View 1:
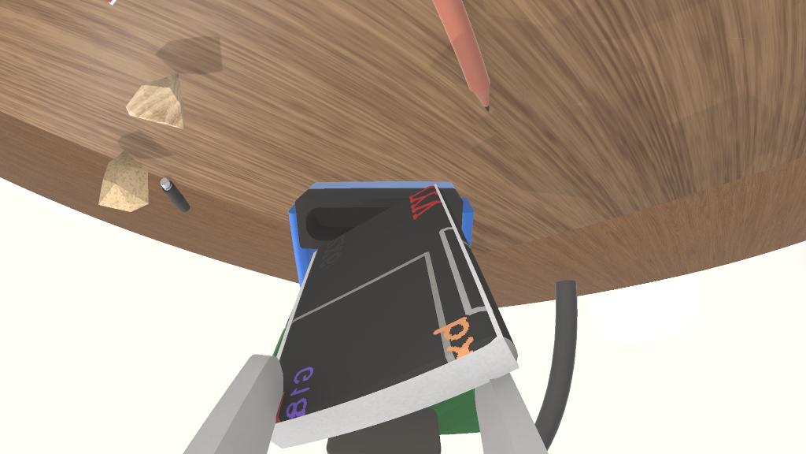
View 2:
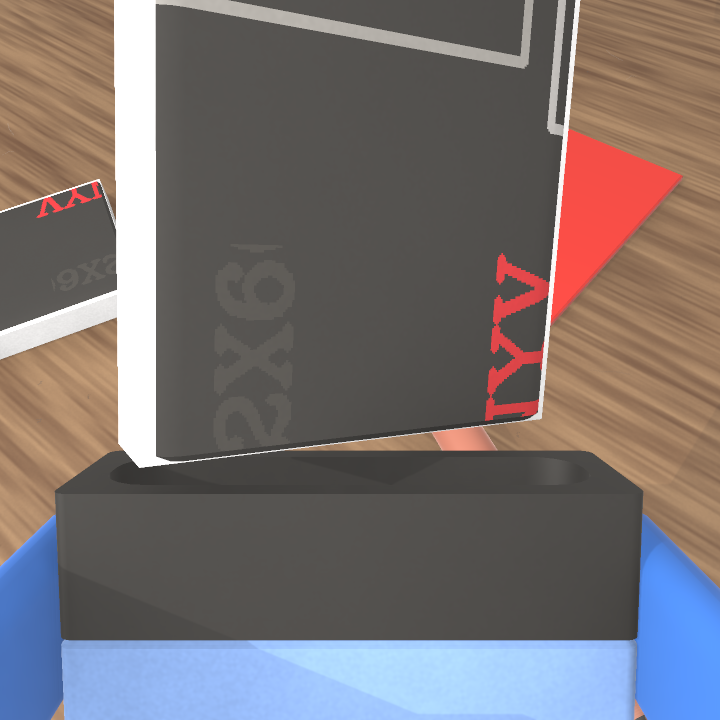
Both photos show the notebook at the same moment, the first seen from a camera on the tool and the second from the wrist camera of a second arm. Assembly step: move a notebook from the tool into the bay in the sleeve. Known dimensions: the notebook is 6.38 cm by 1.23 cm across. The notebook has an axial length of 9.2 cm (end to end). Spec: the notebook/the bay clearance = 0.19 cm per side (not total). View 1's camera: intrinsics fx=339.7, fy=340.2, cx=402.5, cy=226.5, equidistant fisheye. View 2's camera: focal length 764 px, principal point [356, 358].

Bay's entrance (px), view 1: [378, 224]
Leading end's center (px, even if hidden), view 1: [378, 228]
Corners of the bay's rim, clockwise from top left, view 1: [304, 207], [453, 207], [451, 240], [307, 240]
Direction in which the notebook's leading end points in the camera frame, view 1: [-0.05, -0.41, 0.91]
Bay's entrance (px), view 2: [349, 469]
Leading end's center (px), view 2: [355, 429]
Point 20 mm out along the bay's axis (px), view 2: [349, 330]
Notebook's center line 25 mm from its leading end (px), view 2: [363, 253]
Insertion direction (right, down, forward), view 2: [0.00, 0.99, 0.11]
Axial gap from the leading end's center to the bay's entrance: 6 mm
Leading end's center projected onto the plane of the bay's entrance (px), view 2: [355, 469]
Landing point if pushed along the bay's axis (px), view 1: [379, 223]
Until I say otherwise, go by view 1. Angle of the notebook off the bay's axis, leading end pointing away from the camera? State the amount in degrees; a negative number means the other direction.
-4
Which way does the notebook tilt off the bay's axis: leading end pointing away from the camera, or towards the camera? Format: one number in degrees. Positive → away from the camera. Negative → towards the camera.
-4
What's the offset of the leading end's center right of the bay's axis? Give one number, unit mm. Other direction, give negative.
1
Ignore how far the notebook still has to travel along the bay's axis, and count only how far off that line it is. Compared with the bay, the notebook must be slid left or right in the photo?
Left
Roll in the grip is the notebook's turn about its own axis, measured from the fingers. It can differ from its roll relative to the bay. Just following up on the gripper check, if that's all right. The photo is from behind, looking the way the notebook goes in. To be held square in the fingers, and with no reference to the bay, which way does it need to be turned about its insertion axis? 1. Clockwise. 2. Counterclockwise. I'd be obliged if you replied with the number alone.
1
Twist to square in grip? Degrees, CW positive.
+30°
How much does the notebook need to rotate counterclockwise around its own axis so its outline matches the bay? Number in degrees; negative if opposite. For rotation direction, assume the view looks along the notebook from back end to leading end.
-30
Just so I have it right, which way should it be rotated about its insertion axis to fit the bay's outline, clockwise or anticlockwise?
Clockwise
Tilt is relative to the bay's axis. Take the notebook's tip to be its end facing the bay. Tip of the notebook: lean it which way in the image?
Right
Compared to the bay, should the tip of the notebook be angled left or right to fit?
Right.
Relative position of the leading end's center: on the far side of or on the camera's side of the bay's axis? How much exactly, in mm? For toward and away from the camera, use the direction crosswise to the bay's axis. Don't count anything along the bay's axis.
0 mm
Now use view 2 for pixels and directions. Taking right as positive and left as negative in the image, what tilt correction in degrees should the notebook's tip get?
3°
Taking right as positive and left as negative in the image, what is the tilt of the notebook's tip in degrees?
-3°
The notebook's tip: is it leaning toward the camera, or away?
away
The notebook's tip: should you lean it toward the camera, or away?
toward
